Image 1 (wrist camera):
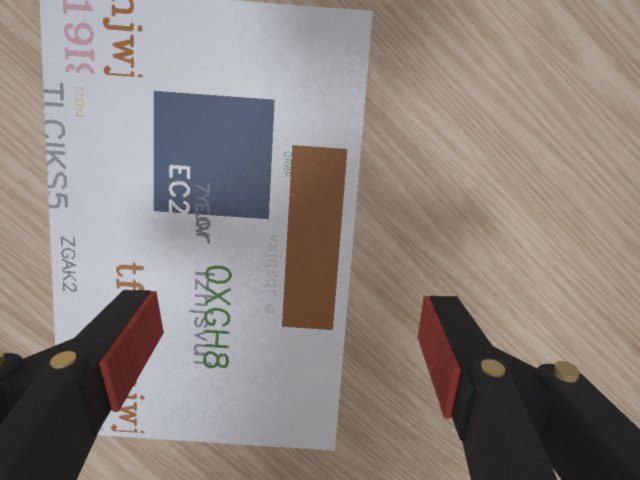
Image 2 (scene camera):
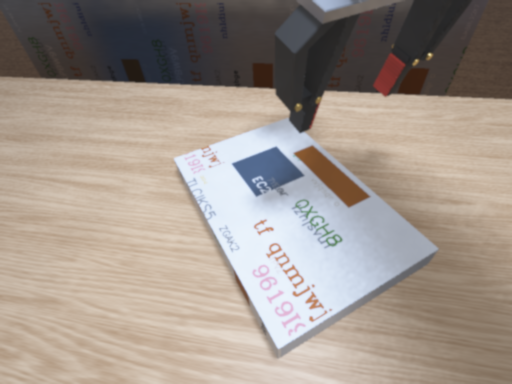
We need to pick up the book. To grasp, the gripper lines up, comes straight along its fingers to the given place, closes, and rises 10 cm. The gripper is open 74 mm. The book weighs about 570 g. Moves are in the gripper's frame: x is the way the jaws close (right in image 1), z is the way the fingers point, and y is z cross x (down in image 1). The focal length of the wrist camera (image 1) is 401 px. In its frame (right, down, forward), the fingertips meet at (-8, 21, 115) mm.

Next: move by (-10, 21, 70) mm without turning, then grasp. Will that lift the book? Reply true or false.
false

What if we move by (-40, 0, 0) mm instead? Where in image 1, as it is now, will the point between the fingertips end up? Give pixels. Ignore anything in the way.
(151, 311)

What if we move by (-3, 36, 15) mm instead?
(285, 372)

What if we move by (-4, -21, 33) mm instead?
(284, 205)

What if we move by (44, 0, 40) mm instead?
(414, 254)

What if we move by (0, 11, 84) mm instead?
(303, 232)

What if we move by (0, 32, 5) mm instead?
(292, 387)

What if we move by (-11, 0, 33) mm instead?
(267, 259)
